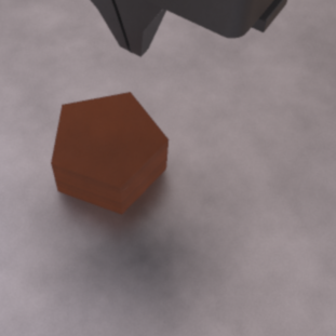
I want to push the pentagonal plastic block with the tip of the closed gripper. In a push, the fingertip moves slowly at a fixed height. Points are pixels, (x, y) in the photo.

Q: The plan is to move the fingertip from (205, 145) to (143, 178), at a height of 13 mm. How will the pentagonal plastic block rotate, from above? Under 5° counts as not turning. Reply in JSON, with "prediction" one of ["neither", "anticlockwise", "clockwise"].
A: {"prediction": "clockwise"}
